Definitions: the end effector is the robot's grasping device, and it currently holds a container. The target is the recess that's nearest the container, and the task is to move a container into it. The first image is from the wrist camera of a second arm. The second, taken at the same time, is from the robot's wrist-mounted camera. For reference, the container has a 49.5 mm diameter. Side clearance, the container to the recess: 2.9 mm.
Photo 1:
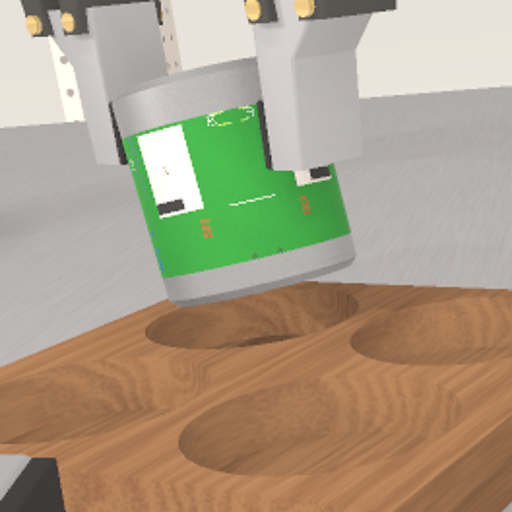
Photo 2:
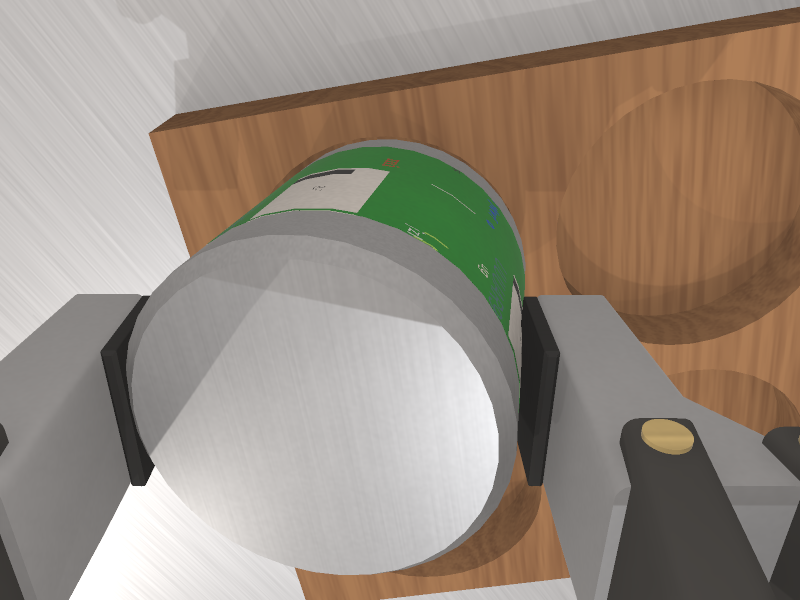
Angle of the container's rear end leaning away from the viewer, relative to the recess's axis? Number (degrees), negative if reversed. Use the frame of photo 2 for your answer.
-1
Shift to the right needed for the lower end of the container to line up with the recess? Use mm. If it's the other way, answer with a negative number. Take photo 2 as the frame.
-1.6
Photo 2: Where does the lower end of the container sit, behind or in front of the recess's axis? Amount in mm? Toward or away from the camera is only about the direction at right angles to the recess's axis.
4.4 mm in front
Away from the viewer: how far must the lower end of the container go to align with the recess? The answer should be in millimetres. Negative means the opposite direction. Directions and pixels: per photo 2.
4.4
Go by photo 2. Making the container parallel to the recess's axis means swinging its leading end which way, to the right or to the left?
left
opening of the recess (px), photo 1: (253, 316)
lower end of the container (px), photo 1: (265, 284)
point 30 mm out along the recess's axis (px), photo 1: (234, 200)
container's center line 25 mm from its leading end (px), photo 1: (239, 188)
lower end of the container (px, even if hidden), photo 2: (393, 267)
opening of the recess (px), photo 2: (385, 272)
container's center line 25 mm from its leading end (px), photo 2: (362, 327)
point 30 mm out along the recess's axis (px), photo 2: (382, 349)
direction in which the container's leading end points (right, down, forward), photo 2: [0.19, -0.42, 0.89]
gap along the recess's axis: 7.5 mm
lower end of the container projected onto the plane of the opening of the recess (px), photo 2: (394, 252)
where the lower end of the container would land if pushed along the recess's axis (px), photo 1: (270, 312)
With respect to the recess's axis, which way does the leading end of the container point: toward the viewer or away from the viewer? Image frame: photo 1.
toward
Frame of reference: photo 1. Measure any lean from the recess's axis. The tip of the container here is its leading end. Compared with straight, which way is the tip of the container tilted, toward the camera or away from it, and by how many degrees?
Toward the camera, 9°
